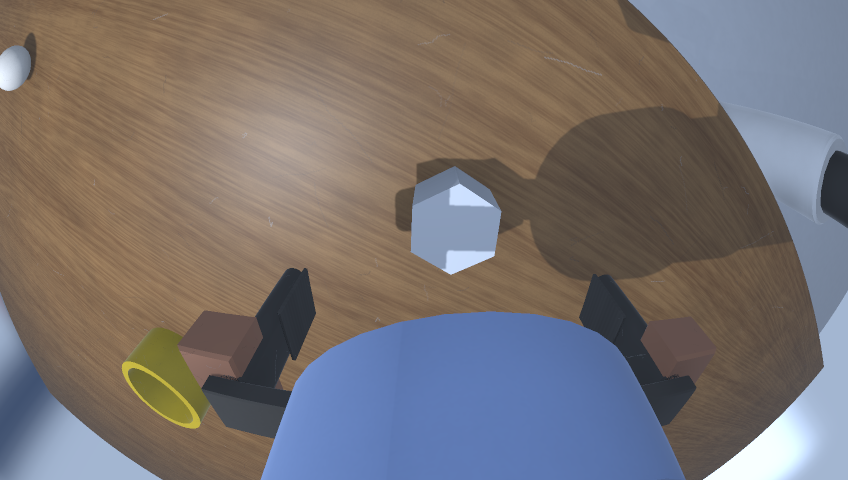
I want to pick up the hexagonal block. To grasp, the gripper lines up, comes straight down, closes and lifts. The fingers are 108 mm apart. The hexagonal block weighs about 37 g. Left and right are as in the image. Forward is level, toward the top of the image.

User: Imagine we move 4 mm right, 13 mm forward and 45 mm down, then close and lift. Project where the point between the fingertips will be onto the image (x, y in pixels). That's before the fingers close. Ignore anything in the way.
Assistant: (457, 218)

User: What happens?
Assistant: It's held firmly, and lifts cleanly.
